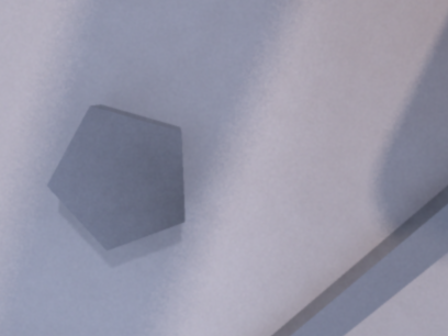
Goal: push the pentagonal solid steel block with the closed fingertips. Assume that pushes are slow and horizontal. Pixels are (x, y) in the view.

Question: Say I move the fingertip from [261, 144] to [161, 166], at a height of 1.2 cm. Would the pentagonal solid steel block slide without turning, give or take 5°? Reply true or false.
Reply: true
